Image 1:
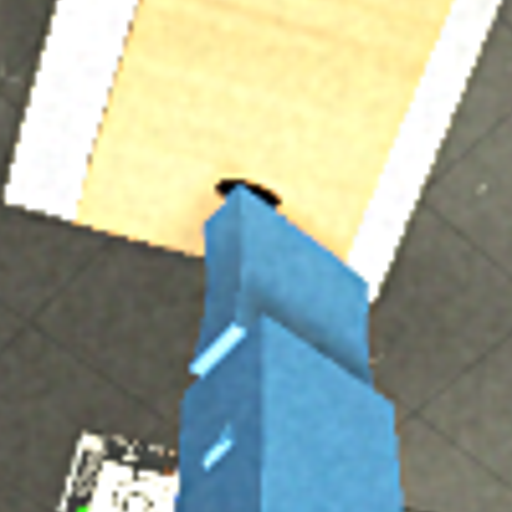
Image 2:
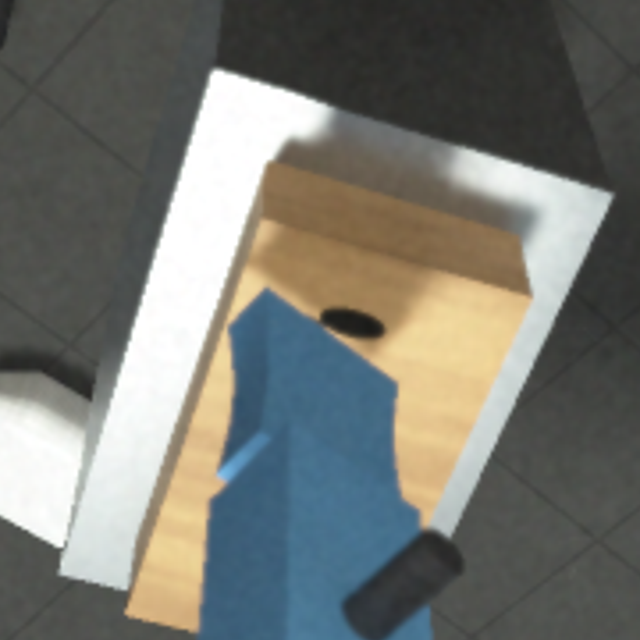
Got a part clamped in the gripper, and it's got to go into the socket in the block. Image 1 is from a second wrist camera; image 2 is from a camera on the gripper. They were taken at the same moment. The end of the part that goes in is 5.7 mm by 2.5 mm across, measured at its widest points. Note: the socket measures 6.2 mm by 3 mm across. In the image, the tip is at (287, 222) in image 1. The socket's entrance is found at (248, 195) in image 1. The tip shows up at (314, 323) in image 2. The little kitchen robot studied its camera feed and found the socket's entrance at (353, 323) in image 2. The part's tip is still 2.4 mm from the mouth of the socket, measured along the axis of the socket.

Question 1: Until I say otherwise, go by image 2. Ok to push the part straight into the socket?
No. Twist the part 22.3° anticlockwise, as seen from its tail end. Shift the part 3.4 mm to the right and 1.6 mm further from the camera. Then slide it straight in.
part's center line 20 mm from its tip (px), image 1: (287, 351)
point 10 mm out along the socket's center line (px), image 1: (246, 253)
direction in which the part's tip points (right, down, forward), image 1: [-0.02, -0.58, 0.82]
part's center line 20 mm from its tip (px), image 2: (314, 456)
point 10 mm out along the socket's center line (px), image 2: (355, 385)
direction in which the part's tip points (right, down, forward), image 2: [-0.02, -0.58, 0.82]
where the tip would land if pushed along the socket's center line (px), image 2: (314, 309)
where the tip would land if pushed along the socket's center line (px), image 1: (286, 209)
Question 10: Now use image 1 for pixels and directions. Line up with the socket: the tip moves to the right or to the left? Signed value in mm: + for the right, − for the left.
-3.5
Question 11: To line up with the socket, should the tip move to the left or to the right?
left
